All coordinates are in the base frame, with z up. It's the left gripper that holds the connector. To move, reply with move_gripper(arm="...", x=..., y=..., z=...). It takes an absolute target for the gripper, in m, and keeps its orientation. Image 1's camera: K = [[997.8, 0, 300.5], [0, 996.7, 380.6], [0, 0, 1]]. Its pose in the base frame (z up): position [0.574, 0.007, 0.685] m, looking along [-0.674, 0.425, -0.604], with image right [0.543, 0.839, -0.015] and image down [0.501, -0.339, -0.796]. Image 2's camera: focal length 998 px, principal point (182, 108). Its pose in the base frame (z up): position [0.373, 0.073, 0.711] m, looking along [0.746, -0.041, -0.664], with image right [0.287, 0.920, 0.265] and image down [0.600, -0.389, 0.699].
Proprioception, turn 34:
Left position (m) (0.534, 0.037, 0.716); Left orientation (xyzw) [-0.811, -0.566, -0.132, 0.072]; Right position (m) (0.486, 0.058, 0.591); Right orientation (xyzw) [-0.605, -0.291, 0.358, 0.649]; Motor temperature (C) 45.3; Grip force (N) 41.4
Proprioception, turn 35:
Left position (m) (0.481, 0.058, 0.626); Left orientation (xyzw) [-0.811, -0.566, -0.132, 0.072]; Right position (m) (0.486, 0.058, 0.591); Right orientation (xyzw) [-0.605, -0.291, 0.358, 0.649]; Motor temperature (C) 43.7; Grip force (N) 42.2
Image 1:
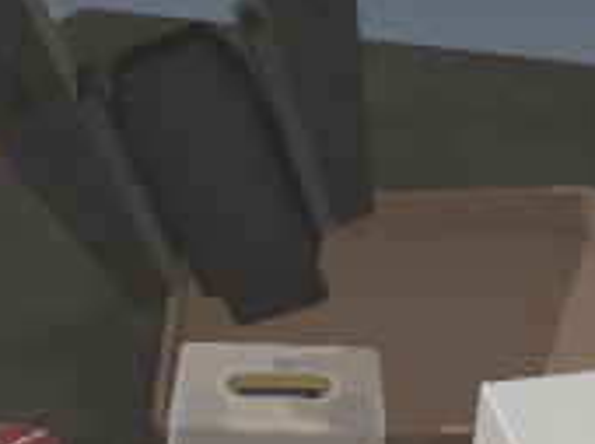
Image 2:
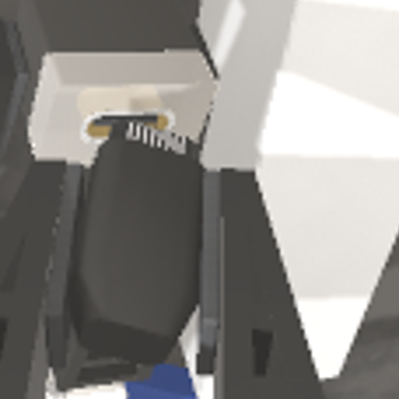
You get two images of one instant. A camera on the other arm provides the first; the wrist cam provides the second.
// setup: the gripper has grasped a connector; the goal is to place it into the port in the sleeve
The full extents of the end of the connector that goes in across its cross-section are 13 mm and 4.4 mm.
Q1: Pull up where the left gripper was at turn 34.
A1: (0.534, 0.037, 0.716)

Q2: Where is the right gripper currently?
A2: (0.486, 0.058, 0.591)

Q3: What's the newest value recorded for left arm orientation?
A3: [-0.811, -0.566, -0.132, 0.072]

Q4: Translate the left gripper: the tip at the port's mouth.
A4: move_gripper(arm="left", x=0.485, y=0.054, z=0.618)
